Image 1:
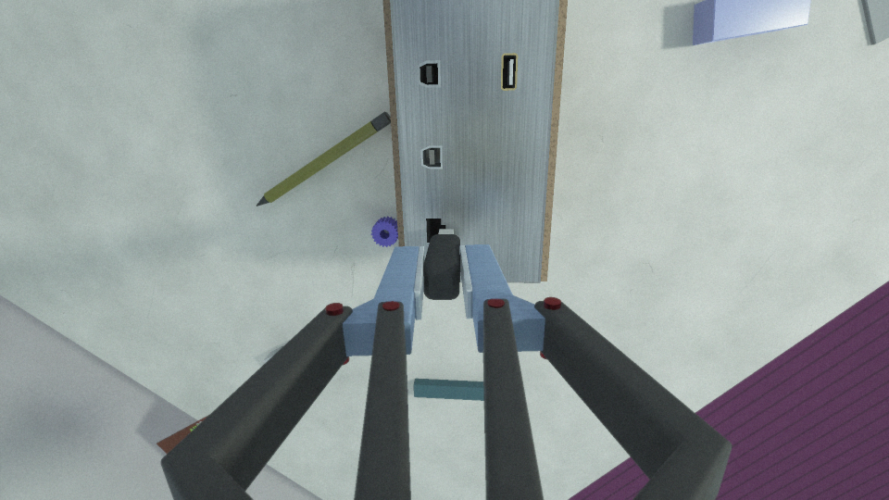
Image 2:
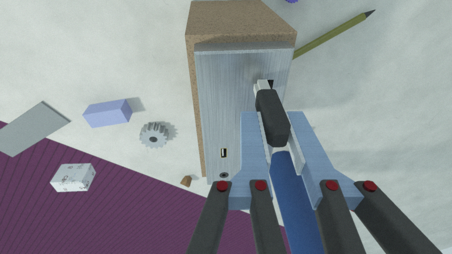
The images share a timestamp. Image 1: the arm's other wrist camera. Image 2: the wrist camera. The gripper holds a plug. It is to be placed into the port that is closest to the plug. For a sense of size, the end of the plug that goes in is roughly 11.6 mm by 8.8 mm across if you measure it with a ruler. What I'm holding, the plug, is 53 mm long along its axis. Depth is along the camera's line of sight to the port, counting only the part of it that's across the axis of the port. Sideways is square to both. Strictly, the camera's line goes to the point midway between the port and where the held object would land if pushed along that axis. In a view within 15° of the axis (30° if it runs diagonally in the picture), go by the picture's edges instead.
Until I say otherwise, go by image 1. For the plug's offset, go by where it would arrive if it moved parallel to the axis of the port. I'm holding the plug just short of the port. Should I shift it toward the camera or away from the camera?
I should shift it toward the camera.

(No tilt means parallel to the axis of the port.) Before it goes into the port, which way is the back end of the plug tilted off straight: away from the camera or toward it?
The back end is tilted 3° toward the camera.

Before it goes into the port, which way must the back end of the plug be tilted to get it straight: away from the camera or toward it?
The back end must be tilted 3° away from the camera.

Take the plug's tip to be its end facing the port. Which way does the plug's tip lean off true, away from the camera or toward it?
Away

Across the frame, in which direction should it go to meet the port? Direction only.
left

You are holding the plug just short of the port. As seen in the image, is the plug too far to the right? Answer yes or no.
Yes
